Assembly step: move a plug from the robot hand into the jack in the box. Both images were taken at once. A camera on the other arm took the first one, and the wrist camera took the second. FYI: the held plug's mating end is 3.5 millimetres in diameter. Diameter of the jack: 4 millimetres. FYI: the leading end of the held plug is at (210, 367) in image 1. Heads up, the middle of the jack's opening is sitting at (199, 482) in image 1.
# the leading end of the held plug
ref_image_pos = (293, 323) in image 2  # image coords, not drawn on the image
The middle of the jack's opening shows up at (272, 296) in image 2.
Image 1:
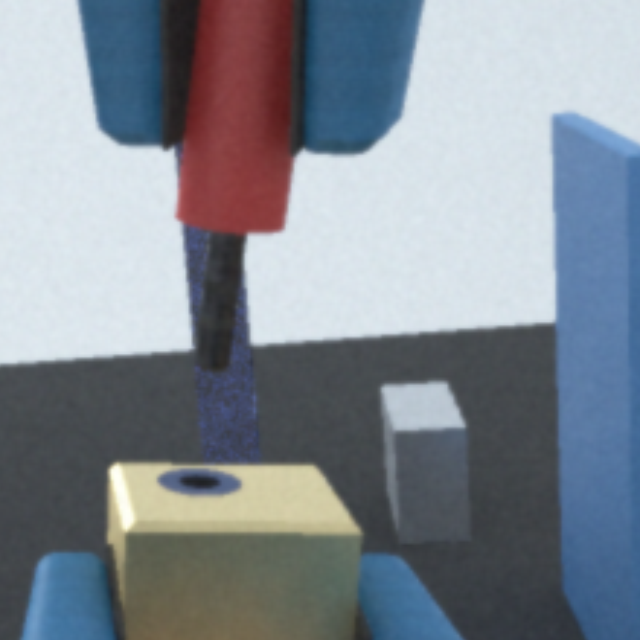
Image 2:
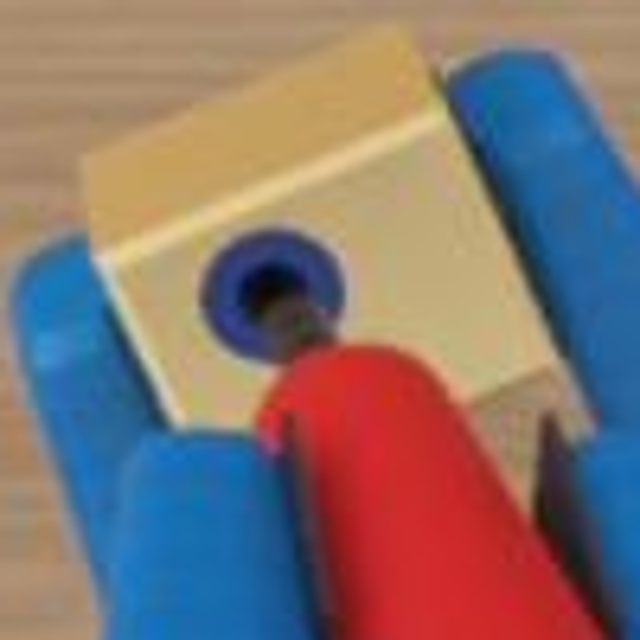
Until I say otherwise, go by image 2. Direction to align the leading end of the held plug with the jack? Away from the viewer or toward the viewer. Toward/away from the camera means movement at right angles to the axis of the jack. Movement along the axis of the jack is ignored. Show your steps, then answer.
Image 2: tip at (293, 323), jack at (272, 296)
Image 1: tip at (210, 367), jack at (199, 482)
Let g be the gap along the axis, d the offset away from image 2's camera, and s the offset to the right in image 2
s ≈ 0.6 mm
In image 2 it looks 1.6 mm out along the axis: 0.39 g + 0.92 d = 1.6
In image 1 it looks 10.9 mm out along the axis: 0.94 g - 0.33 d + 0.01 s = 10.9
Solving: g = 10.6 mm, d = -2.8 mm
Answer: Away
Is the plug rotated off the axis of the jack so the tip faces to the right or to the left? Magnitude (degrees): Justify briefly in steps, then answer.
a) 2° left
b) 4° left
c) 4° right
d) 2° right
Tip at (293, 323)
30 mm back along its center line: (438, 603)
If it were straight, that would be at (379, 601)
The difference has a component of 55.7 px to the right
At about 24.09 px/mm, that's 55.7 / 24.09 = 2.3 mm
Its tail end leans asin(2.3 / 30) = 4° that way, so its tip points to the left
Answer: b
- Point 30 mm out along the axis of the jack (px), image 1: (214, 165)
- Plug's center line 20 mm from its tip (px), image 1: (238, 157)
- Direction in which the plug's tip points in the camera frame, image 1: [-0.07, 0.95, 0.30]
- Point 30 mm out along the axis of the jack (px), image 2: (348, 547)
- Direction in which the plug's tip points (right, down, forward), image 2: [-0.06, -0.29, 0.95]
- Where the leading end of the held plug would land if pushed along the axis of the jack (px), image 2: (269, 248)
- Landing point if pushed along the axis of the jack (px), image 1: (205, 473)
